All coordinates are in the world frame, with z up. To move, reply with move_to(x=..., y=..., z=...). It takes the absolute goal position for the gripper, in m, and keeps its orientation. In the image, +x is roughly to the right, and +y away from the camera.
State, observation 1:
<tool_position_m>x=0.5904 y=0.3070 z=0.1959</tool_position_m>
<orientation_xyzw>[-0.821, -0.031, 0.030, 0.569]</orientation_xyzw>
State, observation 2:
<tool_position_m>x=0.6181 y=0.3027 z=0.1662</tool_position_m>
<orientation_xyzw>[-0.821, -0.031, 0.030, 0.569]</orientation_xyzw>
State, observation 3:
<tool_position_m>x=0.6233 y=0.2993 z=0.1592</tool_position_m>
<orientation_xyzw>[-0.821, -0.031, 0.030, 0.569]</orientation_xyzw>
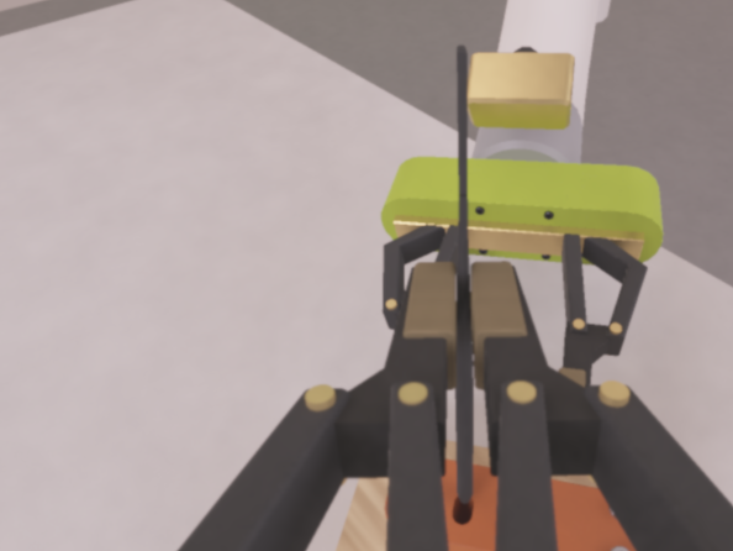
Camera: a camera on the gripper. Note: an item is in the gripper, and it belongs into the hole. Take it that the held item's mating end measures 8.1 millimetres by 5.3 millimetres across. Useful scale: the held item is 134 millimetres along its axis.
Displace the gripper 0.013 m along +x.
move_to(x=0.6363, y=0.2993, z=0.1592)
